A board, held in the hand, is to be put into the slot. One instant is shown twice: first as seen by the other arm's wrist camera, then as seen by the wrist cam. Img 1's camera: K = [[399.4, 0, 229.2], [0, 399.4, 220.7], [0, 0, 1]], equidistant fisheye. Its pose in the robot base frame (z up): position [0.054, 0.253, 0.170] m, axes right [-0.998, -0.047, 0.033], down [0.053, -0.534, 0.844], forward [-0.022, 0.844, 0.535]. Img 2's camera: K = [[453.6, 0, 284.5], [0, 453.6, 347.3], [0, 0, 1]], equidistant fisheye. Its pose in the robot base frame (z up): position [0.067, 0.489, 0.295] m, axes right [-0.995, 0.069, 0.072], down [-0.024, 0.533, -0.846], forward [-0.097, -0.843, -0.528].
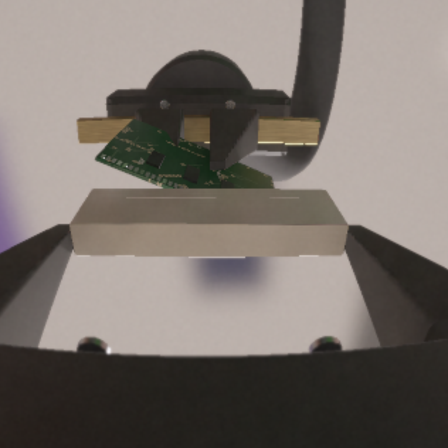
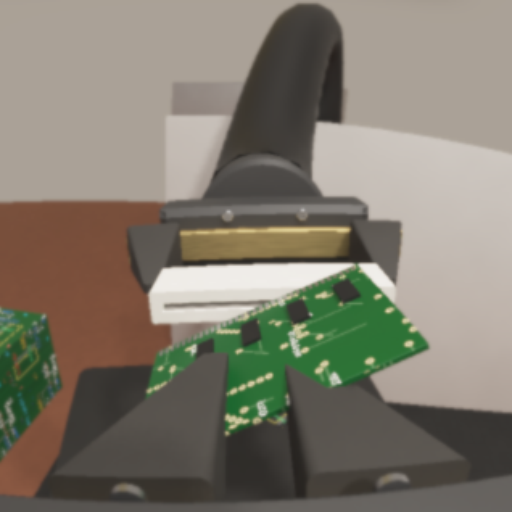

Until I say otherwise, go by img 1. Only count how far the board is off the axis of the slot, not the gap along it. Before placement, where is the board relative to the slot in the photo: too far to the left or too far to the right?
It's too far to the left.
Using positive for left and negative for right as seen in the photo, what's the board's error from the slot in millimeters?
+5.8 mm
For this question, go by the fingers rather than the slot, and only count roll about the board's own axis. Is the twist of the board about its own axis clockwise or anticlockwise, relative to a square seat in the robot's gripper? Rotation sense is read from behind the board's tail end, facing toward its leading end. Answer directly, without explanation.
anticlockwise
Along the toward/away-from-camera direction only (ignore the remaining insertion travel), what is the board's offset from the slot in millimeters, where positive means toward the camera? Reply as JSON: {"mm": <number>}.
{"mm": 0.8}
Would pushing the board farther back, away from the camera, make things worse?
No
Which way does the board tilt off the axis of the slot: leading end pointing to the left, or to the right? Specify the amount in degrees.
left, 3°
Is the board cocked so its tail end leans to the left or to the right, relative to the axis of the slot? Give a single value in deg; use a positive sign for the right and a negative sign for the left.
3
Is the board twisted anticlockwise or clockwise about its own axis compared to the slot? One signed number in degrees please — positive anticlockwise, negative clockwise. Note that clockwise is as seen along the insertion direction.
23
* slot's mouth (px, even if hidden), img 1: (209, 203)
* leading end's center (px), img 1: (191, 197)
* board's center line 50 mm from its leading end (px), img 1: (202, 150)
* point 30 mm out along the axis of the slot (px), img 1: (209, 170)
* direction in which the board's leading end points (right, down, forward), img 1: [-0.01, 0.46, -0.89]
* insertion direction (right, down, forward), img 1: [0.04, 0.46, -0.88]
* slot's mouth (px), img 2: (274, 303)
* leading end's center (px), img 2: (255, 310)
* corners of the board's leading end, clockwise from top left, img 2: (160, 350), (353, 264), (354, 269), (163, 354)
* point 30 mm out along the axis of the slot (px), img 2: (280, 349)
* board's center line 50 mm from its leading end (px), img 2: (272, 403)
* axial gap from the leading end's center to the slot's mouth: 1.9 mm
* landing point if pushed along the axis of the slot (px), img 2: (255, 307)
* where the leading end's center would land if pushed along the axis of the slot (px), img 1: (191, 199)
